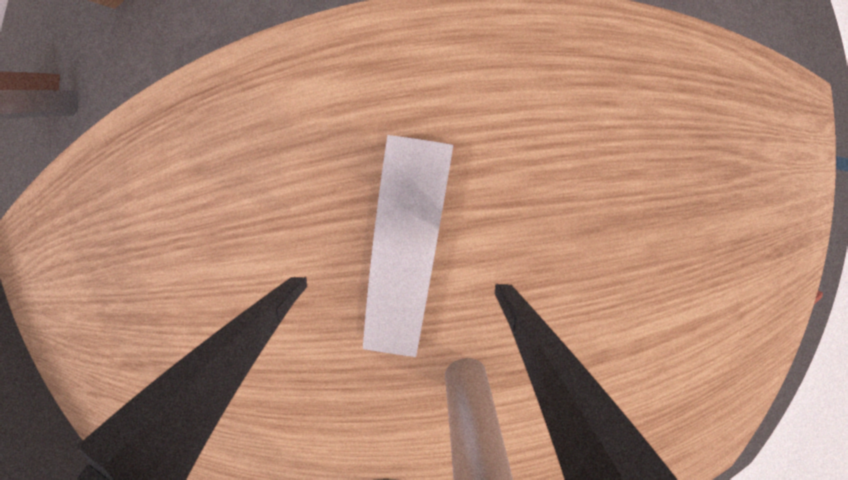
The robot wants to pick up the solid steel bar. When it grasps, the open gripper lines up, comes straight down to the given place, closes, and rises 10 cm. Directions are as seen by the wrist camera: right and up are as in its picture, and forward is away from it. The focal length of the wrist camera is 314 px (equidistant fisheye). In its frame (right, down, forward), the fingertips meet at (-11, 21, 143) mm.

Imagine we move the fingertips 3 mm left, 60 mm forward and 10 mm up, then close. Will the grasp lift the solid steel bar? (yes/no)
yes
